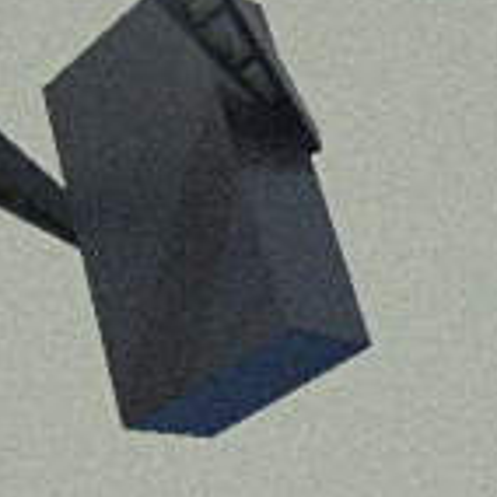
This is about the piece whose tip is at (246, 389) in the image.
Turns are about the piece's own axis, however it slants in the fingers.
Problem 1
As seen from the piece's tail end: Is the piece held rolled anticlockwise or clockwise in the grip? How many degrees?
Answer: clockwise, 10.5°
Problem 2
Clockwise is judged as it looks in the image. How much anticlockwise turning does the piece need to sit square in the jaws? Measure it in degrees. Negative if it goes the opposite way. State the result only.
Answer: -10.5
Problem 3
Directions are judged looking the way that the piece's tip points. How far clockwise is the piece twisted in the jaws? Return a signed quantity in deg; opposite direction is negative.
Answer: +10.5
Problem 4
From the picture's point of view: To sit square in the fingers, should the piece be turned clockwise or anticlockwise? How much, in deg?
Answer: clockwise, 10.5°
